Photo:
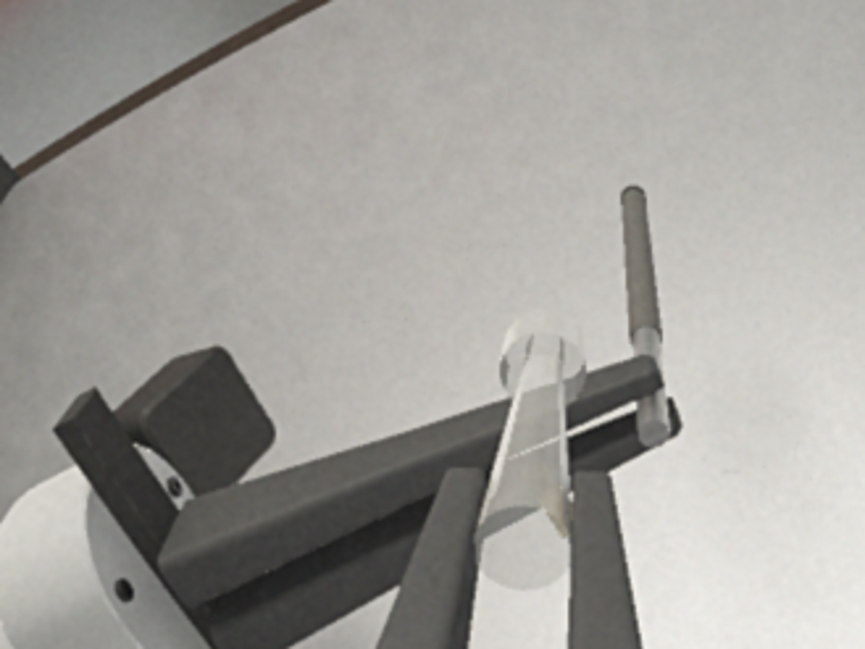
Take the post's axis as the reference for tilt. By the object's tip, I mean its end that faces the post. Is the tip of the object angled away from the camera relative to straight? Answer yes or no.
yes

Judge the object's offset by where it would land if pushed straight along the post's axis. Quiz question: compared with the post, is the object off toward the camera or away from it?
Toward it

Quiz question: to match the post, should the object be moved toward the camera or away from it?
Away from it

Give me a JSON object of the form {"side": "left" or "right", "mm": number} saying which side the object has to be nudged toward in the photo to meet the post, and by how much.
{"side": "right", "mm": 18.8}

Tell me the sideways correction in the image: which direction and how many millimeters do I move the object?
Right, 18.8 mm
